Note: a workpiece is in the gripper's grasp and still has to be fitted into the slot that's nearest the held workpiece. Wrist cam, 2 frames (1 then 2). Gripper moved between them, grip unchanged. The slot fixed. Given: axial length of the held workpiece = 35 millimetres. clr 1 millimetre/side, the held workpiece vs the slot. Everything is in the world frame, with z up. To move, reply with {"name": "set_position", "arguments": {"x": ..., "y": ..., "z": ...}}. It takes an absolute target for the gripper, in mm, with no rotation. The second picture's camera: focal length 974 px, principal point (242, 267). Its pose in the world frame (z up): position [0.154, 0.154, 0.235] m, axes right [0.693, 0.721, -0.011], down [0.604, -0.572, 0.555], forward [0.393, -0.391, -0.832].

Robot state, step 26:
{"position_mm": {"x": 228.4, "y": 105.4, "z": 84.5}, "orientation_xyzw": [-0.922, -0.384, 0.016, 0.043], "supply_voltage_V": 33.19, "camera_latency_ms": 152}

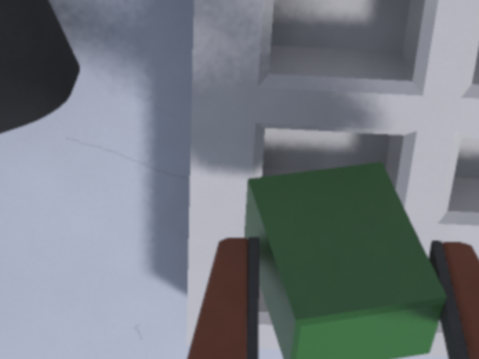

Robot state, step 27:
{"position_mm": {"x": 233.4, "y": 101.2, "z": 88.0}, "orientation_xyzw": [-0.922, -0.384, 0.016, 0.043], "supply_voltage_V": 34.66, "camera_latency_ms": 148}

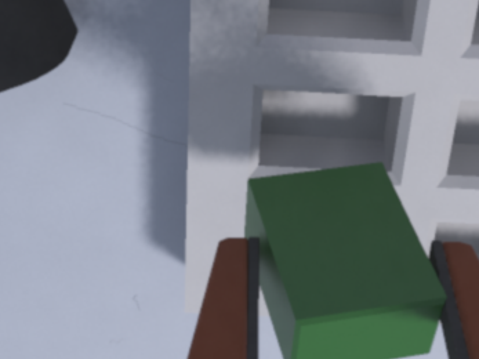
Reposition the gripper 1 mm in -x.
{"name": "set_position", "arguments": {"x": 232.4, "y": 101.2, "z": 88.0}}
